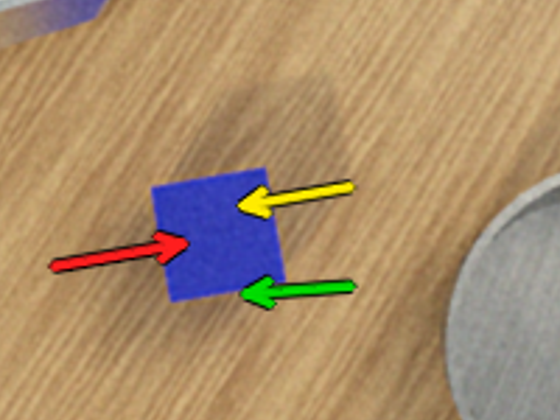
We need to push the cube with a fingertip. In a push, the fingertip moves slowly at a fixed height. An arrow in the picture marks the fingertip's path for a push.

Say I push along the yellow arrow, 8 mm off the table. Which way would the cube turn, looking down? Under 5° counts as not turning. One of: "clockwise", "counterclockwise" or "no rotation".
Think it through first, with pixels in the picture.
The push goes from [349, 187] to [243, 205].
In the picture, it goes mostly left.
The center of mass is at [217, 236].
The push's line passes above the center of mass.
Pushing left, above the center of mass, turns it counterclockwise.
Answer: counterclockwise
